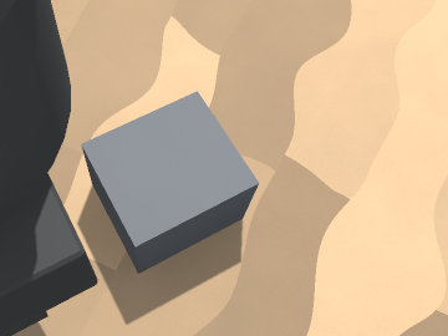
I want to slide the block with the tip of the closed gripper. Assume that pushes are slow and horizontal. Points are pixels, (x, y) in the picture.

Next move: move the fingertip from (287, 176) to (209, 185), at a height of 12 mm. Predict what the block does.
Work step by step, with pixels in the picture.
In the picture, it goes mostly left.
The center of mass is at (167, 183). Projected to the push's height, it's at (167, 190).
The push's line passes through the center of mass.
Pushing left, through the center of mass, slides it with almost no turn.
Answer: It slides along with almost no turn.
